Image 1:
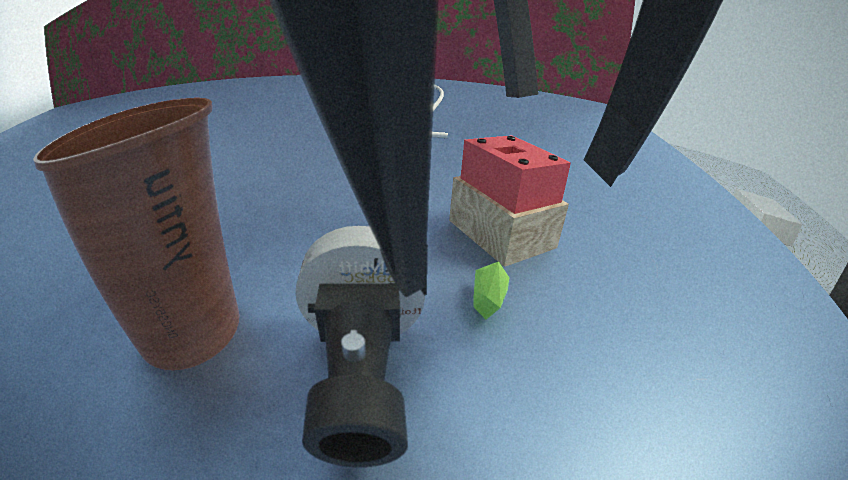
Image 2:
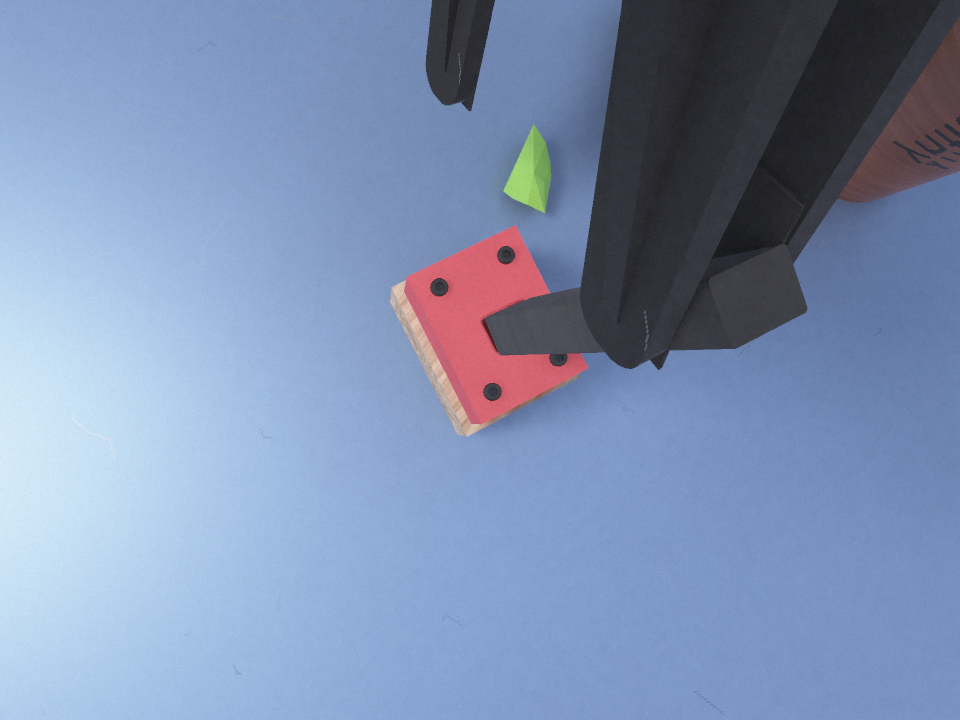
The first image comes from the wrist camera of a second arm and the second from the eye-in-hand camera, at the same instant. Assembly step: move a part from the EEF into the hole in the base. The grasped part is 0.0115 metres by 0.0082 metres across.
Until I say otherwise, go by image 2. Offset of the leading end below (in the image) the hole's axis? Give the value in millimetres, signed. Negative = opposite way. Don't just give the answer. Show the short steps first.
Leading end at [516, 326], hole at [511, 325]
Gap along the axis ≈ 23.2 mm
Pushed straight in, it lands at [497, 339]
Its miss has a component of 14.2 px down in the image
Scale that way ≈ 4.28 px/mm
Offset = 14.2 / 4.28 = 3.3 mm
Answer: +3.3
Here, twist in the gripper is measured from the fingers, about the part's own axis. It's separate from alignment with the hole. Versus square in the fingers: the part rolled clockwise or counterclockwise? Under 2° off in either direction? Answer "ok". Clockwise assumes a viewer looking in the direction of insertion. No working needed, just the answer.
Clockwise
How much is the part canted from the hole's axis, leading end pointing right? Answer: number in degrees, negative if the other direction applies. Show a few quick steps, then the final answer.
Leading end at [516, 326]
50 mm back along its center line: [663, 307]
If it were straight, that would be at [590, 275]
The difference has a component of 75.5 px right
At about 7.31 px/mm, that's 75.5 / 7.31 = 10.3 mm
Its back end leans asin(10.3 / 50) = 12° that way, so its leading end points left
Answer: -12
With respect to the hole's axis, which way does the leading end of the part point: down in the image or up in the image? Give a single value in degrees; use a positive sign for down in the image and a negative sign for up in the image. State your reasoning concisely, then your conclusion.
Leading end at [516, 326]
50 mm back along its center line: [663, 307]
If it were straight, that would be at [590, 275]
The difference has a component of 28.3 px down in the image
At about 7.51 px/mm, that's 28.3 / 7.51 = 3.8 mm
Its back end leans asin(3.8 / 50) = 4° that way, so its leading end points up in the image
Answer: -4
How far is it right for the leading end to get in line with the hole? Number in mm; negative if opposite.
+3.4
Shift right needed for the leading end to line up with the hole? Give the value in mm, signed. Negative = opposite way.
+3.4
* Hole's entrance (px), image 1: [509, 149]
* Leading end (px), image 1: [522, 95]
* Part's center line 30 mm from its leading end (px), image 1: [514, 24]
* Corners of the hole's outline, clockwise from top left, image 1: [492, 147], [513, 145], [526, 151], [505, 153]
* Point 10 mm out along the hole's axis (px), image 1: [512, 126]
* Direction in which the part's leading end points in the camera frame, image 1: [0.16, 0.87, 0.47]
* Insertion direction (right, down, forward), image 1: [-0.05, 0.85, 0.53]
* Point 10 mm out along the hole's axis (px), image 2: [520, 319]
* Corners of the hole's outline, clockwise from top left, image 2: [480, 319], [525, 297], [542, 330], [498, 353]
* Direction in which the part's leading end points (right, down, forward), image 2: [-0.34, 0.00, 0.94]
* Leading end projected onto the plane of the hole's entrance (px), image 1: [515, 147]
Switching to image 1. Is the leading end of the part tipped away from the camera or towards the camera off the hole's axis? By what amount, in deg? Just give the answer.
Towards, 1°
